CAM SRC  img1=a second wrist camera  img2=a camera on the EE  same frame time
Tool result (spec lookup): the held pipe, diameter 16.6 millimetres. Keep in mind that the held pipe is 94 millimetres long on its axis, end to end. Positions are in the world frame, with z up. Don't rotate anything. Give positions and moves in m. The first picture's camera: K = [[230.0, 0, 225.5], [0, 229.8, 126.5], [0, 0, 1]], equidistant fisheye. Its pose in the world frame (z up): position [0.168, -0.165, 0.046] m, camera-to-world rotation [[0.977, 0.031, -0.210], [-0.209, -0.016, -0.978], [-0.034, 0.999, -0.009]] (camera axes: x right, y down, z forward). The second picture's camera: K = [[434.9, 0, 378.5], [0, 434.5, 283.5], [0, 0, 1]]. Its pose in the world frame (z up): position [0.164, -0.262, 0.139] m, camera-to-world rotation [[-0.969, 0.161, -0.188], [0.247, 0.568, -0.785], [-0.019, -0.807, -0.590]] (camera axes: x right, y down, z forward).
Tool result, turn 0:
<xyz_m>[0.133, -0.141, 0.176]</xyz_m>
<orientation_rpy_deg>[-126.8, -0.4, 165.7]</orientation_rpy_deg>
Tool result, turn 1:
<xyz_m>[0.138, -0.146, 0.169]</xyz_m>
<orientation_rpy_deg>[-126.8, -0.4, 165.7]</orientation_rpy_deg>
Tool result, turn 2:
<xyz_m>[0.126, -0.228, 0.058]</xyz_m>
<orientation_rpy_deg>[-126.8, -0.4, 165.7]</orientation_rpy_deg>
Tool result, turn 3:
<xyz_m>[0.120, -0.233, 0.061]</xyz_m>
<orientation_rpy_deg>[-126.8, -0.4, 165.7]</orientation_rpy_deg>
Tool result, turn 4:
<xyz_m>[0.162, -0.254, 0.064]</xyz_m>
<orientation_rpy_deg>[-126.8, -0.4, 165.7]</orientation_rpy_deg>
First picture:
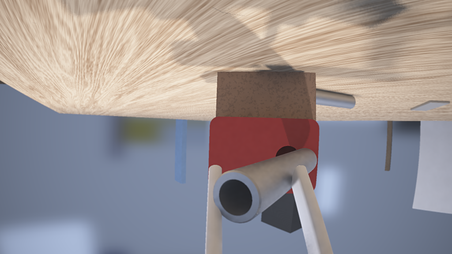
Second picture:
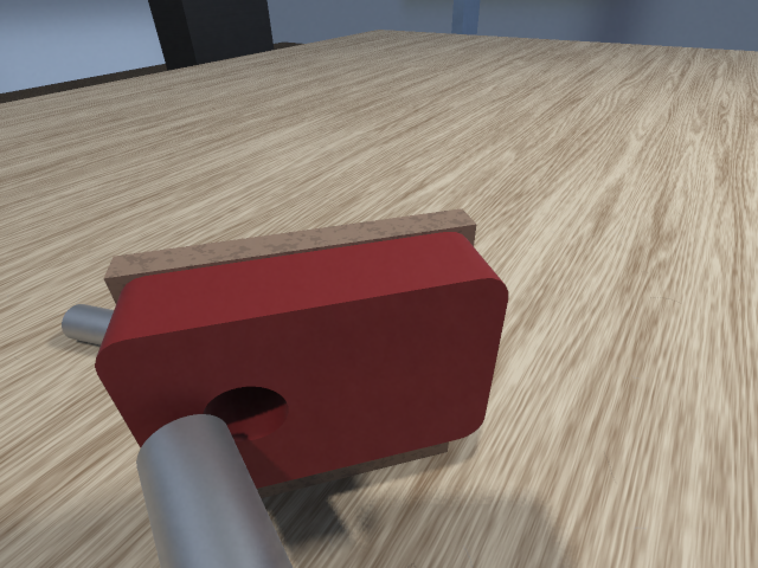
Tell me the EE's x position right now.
0.162

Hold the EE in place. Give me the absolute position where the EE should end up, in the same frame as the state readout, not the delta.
[0.162, -0.254, 0.064]

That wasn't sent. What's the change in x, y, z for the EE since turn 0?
[0.029, -0.113, -0.112]

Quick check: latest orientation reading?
[-126.8, -0.4, 165.7]

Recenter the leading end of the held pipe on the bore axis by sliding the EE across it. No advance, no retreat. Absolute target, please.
[0.151, -0.254, 0.063]
